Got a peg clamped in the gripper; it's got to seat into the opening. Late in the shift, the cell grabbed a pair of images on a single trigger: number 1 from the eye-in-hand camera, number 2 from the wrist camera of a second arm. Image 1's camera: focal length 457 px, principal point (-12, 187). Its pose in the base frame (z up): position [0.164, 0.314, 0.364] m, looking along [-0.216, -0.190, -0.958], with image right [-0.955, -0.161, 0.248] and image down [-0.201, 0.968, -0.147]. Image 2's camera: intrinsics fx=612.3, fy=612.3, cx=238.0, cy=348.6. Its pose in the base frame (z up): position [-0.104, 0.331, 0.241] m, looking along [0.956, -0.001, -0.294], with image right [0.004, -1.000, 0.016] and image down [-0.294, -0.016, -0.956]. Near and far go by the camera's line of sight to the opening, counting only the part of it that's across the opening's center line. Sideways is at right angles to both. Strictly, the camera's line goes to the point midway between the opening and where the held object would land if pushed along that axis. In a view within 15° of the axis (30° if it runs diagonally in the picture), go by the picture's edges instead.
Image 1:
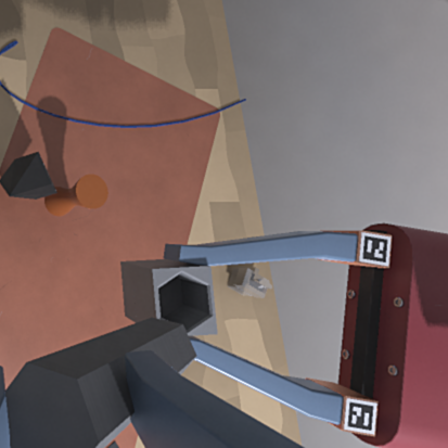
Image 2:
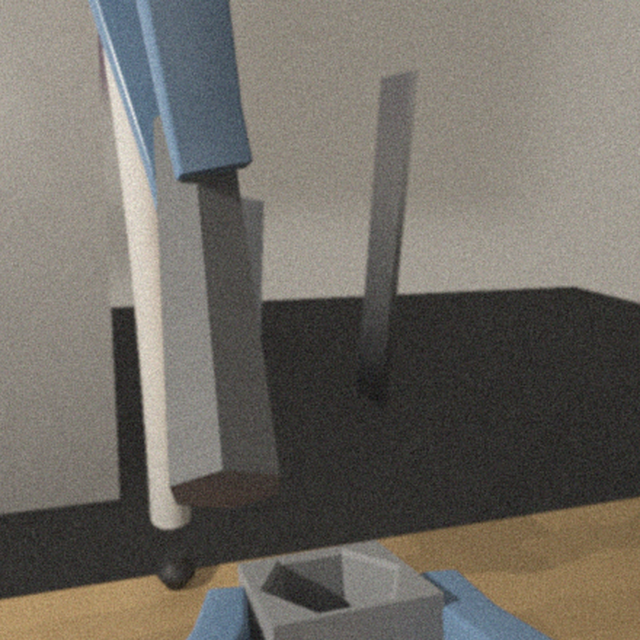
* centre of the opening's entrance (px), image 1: (184, 301)
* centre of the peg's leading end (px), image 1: (164, 347)
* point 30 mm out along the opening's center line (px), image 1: (213, 311)
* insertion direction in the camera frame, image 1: [0.01, 0.09, 1.00]
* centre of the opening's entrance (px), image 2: (331, 577)
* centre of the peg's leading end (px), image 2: (226, 490)
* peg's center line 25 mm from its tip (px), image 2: (217, 395)
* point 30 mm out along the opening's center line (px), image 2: (320, 437)
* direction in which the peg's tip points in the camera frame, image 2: [0.10, 0.85, -0.51]
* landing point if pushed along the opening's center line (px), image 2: (232, 559)
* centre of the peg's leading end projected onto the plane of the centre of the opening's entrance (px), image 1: (152, 339)
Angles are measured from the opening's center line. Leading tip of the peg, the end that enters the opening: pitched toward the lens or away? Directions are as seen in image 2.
Toward the lens
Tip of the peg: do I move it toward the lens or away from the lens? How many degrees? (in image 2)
Away from the lens, 34°
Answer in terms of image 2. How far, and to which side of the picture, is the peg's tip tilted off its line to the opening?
3° to the right
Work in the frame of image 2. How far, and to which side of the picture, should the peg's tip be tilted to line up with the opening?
3° to the left
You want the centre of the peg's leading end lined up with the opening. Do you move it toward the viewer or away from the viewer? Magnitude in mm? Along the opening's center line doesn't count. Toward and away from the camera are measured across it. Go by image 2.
13.4 mm toward
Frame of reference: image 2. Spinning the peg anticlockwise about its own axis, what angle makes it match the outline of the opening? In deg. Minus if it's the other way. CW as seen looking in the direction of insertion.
-19
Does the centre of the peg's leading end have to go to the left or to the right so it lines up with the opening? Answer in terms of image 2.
right
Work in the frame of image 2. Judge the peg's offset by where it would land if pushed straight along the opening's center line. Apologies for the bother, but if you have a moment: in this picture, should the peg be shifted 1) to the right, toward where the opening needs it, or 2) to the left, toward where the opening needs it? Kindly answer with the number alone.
1
